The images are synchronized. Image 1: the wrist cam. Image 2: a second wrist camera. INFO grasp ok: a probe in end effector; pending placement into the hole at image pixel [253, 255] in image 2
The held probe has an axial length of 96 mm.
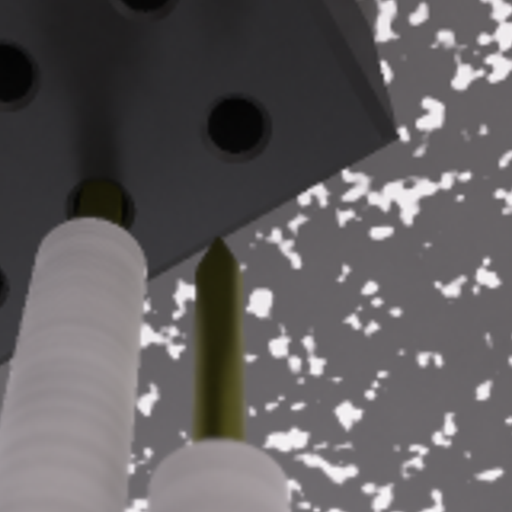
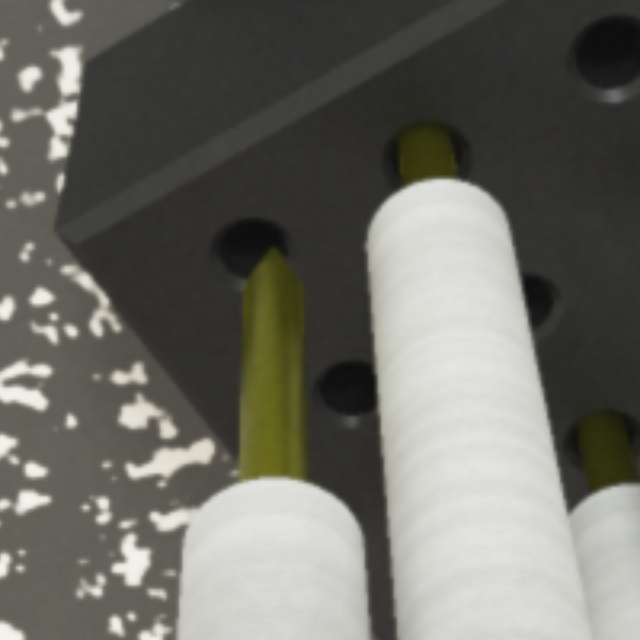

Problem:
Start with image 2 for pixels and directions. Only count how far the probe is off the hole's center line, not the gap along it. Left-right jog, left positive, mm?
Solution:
1.6 mm
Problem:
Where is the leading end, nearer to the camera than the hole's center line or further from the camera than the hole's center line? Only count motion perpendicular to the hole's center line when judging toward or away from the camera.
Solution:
nearer
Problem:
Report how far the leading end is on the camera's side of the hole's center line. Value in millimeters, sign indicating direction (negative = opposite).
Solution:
6.6
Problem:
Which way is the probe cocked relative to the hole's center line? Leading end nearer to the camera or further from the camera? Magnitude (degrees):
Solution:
further, 3.1 deg
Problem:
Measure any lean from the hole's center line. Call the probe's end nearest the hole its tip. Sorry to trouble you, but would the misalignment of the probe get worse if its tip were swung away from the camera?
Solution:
Yes
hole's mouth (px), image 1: [235, 128]
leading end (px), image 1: [218, 239]
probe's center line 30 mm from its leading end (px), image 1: [218, 431]
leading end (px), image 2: [273, 251]
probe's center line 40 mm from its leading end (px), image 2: [273, 576]
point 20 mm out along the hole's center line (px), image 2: [250, 396]
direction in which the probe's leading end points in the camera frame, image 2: [0.00, -0.59, 0.81]
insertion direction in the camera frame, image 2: [0.00, -0.63, 0.78]
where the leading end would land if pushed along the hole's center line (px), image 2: [273, 183]
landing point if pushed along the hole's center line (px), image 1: [218, 191]
